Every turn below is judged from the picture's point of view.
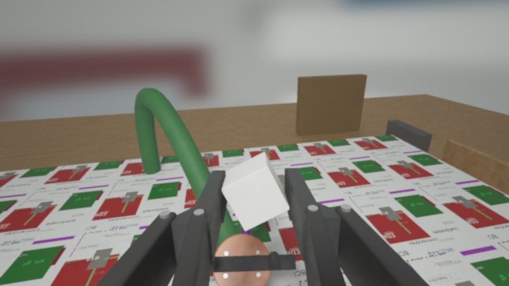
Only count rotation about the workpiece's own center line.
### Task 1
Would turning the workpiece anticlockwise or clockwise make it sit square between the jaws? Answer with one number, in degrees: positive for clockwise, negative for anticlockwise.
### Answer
+26
